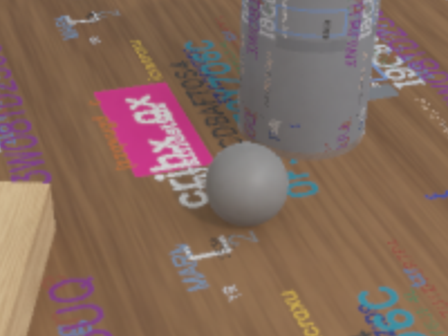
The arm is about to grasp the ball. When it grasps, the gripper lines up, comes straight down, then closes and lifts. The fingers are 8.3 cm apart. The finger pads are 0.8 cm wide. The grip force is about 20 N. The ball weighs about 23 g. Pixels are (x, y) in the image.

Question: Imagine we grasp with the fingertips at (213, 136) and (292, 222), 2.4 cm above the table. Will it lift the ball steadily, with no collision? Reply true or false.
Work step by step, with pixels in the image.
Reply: Way in: clear.
The fingers overlap it by 1.8 cm from their tips.
Width at the pads: 3.9 cm
Once gripped, the pads press on it about 10° from head-on.
Weight: about 23 g
Center of mass: (246, 184), 0.3 cm horizontally from the middle of where it's gripped
The pads can hold that.
Answer: true
